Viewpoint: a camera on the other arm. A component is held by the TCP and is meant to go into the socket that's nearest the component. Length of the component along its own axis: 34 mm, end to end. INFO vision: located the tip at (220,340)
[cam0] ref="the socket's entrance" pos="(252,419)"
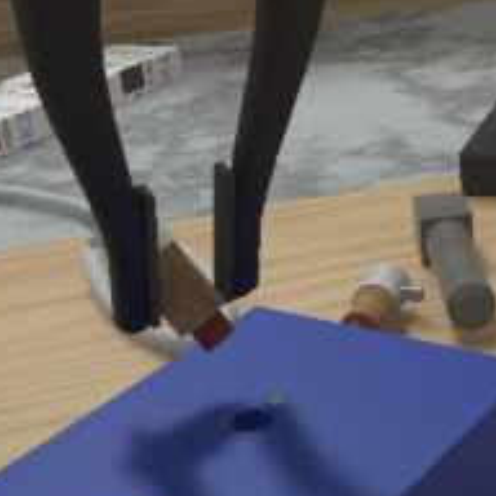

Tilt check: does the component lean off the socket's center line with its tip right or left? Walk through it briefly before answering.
Tip at (220,340)
10 mm back along its center line: (186,299)
If it were straight, that would be at (213,292)
The difference has a component of 27.7 px left
At about 5.39 px/mm, that's 27.7 / 5.39 = 5.1 mm
Its upper end leans asin(5.1 / 10) = 31° that way, so its tip points right
Final answer: Right

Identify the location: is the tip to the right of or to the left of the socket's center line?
Left

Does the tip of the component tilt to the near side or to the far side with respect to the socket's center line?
Near side

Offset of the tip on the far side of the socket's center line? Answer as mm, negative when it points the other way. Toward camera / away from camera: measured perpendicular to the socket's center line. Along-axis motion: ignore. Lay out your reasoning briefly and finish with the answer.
Tip at (220,340), socket at (252,419)
Gap along the axis ≈ 11.1 mm
Pushed straight in, it lands at (228,391)
Its miss has a component of 31.2 px to the far side
Scale that way ≈ 2.55 px/mm
Offset = 31.2 / 2.55 = 12.2 mm
Final answer: 12.2
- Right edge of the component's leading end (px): (235,328)
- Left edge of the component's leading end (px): (206,352)
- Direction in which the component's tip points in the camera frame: [0.62, 0.77, 0.17]
